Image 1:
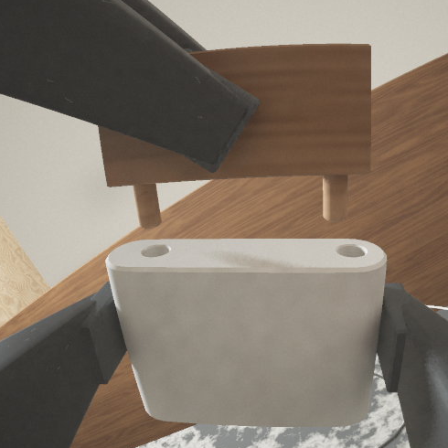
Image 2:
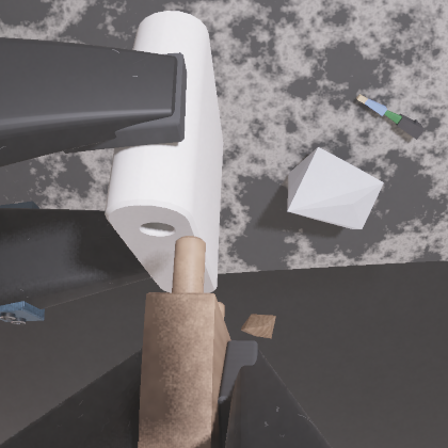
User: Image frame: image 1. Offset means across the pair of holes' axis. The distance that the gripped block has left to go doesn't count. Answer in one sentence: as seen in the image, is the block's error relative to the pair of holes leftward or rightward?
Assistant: Its error is leftward.
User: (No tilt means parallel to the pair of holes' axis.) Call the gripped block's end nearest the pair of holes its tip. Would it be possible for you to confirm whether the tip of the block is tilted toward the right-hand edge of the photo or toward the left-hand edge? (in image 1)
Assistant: It is tilted toward the right-hand edge.
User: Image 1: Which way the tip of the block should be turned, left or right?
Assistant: It should be turned to the left.
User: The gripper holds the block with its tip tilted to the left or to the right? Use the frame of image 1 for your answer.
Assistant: The tip is tilted to the right.
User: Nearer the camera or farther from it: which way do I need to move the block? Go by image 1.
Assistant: Nearer the camera.
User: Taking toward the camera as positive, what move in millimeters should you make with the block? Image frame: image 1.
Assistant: 7 mm
